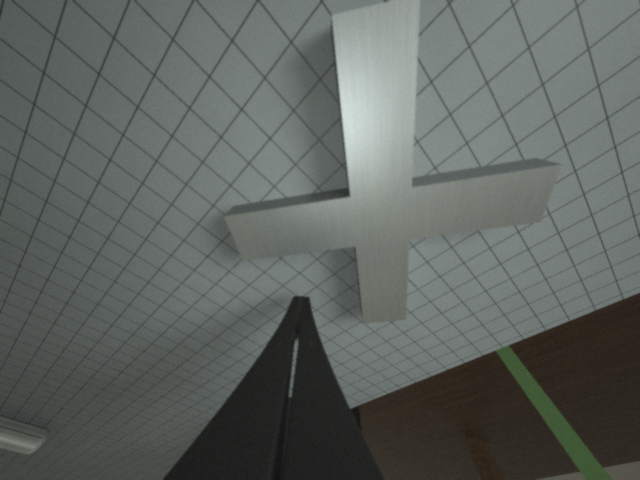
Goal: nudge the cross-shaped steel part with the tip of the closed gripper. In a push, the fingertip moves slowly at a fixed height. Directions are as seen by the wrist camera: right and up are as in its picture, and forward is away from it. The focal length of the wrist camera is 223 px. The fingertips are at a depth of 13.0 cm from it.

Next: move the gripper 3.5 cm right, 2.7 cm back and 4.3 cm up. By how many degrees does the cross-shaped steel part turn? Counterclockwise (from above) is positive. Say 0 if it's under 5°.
0
